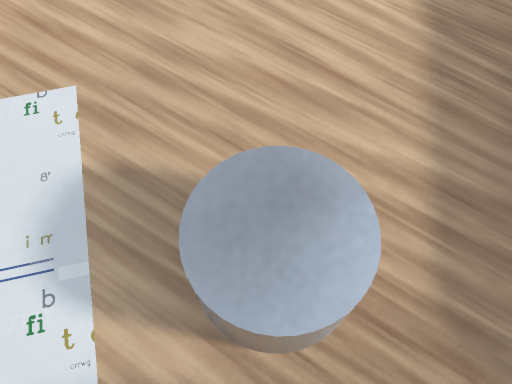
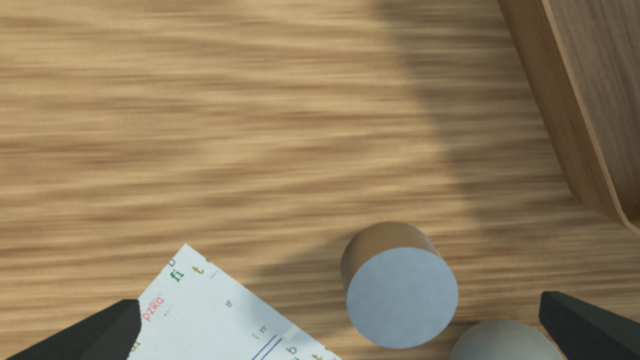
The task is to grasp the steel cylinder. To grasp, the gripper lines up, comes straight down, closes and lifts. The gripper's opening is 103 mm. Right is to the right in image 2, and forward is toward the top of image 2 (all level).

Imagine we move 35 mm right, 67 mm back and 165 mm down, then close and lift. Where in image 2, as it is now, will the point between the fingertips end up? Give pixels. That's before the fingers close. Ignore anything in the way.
(372, 264)

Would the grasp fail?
No
